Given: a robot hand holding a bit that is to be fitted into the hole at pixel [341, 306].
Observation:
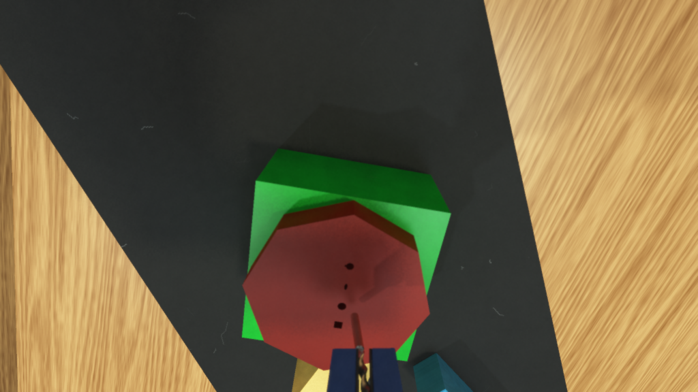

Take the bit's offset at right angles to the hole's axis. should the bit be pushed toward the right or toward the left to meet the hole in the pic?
toward the left
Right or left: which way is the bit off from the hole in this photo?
It's off to the right.
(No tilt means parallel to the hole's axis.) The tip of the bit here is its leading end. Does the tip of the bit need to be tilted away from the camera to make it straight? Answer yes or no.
no
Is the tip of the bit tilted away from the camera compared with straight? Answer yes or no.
yes
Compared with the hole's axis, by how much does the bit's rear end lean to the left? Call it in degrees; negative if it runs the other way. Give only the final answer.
-6
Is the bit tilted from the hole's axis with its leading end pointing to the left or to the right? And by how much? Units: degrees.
6° left
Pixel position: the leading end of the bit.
(354, 315)
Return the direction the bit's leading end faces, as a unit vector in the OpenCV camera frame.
[-0.09, -0.34, 0.94]
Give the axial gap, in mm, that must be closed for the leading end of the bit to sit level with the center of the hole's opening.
7.8 mm
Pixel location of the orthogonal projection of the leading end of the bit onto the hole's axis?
(341, 316)
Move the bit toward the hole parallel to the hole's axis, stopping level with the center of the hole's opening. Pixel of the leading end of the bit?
(354, 305)
